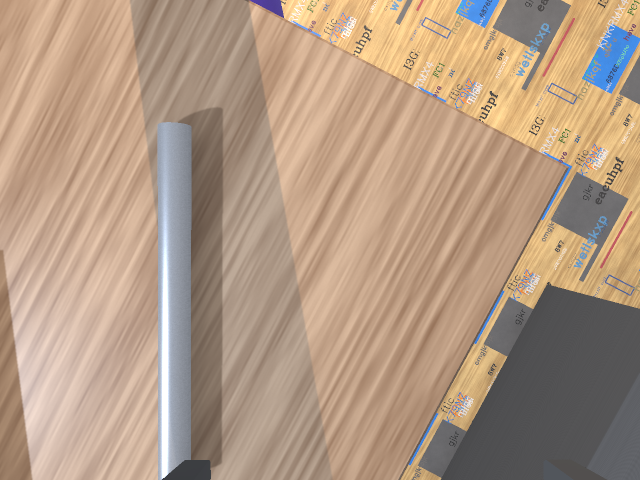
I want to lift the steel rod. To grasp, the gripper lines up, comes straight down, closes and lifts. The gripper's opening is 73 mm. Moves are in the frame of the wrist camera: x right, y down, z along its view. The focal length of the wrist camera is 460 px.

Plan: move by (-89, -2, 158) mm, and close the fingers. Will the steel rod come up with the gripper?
Yes

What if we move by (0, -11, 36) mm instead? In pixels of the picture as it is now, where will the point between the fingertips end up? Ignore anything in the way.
(362, 372)

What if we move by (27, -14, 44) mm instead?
(443, 354)

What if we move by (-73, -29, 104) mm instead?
(183, 287)

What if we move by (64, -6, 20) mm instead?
(608, 408)

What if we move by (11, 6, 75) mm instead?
(381, 387)

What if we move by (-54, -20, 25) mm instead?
(166, 352)

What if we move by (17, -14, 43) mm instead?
(412, 356)
